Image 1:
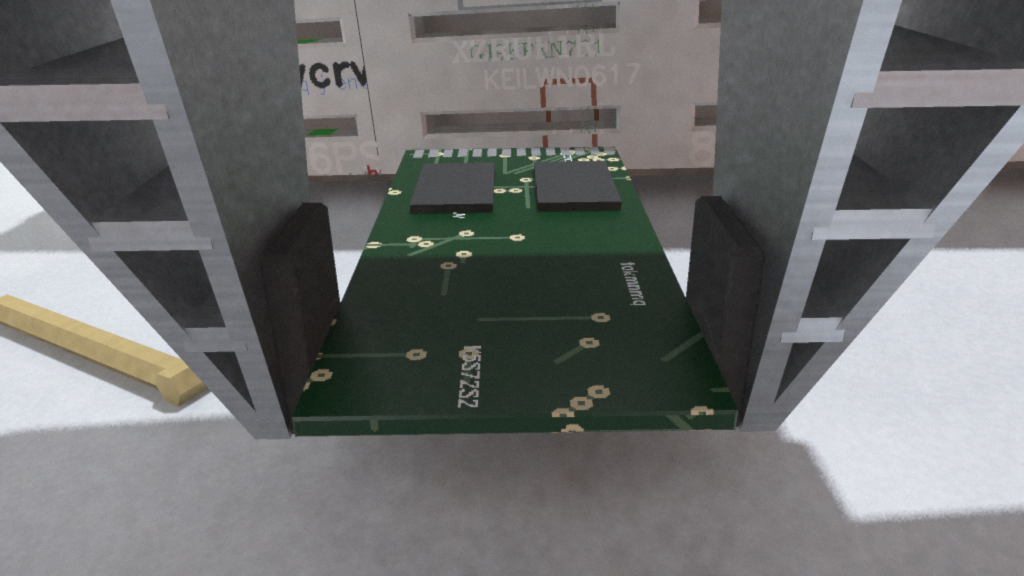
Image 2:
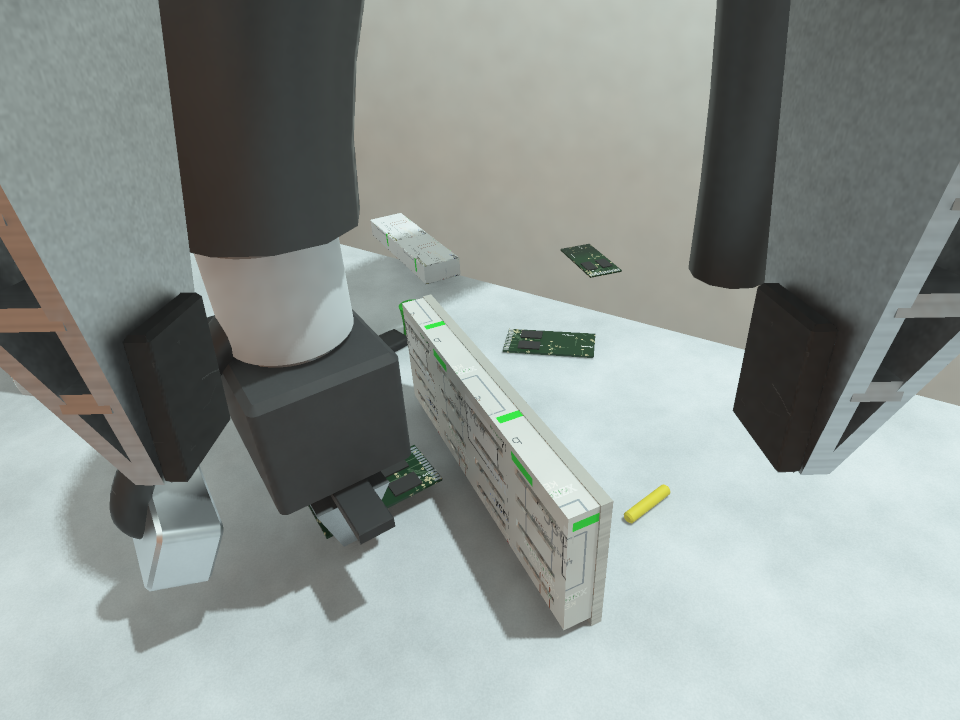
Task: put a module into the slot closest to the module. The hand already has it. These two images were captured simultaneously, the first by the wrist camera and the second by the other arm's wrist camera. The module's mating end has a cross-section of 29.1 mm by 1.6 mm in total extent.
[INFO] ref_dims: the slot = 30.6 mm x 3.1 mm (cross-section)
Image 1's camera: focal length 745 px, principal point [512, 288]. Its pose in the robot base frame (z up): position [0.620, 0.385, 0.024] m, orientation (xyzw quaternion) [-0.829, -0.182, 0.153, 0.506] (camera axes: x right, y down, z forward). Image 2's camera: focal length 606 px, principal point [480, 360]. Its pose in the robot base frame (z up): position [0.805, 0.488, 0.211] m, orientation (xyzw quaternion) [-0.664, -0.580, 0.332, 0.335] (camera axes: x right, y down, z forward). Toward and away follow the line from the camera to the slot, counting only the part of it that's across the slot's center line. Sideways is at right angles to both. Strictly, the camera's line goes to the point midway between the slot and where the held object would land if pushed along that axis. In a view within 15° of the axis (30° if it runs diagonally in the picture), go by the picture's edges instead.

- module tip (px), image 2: [428, 461]
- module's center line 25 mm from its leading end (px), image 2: [384, 483]
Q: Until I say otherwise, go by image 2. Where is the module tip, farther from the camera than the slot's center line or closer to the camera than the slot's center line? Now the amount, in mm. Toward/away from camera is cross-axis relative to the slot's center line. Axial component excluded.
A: 1 mm closer
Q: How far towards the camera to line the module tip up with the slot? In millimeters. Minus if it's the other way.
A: -1
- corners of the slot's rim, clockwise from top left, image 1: [424, 115], [616, 109], [616, 129], [426, 134]
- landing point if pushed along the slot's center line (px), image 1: [525, 124]
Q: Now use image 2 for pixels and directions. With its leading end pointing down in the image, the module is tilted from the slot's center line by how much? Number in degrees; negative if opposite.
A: -7
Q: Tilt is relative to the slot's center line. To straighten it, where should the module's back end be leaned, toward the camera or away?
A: It should be leaned away from the camera.
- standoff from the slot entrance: 16 mm
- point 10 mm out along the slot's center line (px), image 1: [509, 139]
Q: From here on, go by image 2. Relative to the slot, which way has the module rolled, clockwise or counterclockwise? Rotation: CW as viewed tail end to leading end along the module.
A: clockwise
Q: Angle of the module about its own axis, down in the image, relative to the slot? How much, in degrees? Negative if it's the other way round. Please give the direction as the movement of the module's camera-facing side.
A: 3
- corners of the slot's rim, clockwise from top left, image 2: [444, 431], [467, 466], [467, 470], [445, 435]
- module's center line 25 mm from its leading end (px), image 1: [511, 218]
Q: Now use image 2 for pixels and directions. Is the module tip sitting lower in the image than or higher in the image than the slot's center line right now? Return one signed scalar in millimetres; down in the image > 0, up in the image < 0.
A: 1
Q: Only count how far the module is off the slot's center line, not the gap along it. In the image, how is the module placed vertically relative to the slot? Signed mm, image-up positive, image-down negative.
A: -1 mm
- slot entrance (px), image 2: [455, 450]
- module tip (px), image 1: [510, 153]
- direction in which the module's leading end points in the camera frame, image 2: [0.83, -0.35, 0.43]
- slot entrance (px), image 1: [518, 122]
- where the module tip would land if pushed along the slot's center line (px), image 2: [456, 451]
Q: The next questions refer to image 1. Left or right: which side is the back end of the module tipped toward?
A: Right
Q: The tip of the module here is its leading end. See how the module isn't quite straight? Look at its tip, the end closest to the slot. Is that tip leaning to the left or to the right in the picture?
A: Left
